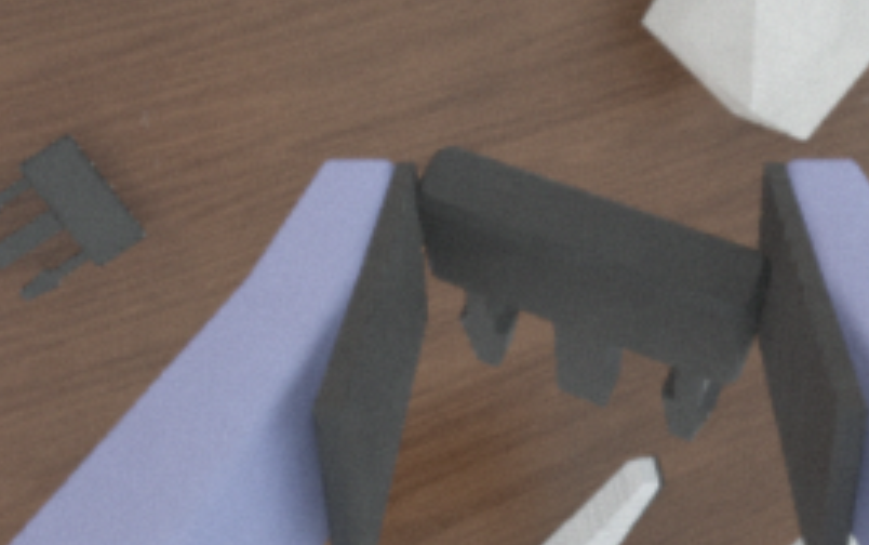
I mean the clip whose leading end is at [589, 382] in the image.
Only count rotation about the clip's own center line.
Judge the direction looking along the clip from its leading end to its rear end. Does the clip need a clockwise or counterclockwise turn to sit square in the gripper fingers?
clockwise
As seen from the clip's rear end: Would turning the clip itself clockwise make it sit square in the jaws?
no
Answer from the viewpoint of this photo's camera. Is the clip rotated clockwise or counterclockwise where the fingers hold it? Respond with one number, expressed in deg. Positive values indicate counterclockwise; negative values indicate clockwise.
-22
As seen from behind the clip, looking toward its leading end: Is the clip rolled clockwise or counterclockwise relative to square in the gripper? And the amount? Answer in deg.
clockwise, 22°
